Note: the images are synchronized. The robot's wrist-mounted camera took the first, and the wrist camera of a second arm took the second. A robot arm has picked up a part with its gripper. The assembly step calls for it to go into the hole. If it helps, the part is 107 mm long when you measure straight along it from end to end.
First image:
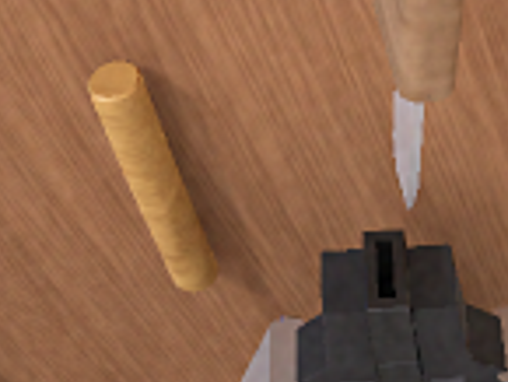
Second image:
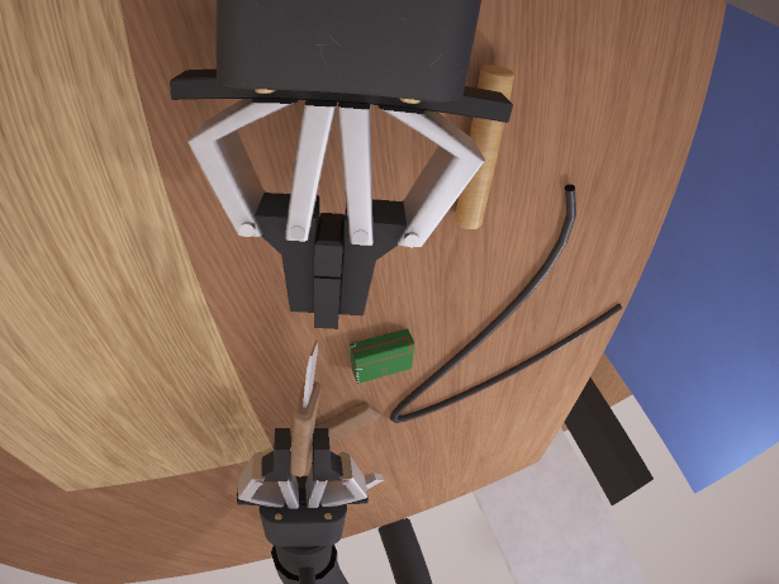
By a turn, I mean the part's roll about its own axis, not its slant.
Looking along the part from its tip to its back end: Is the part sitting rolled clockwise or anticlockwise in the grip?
Clockwise

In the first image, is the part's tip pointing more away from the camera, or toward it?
Away

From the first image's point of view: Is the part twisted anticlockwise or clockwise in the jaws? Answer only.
Anticlockwise
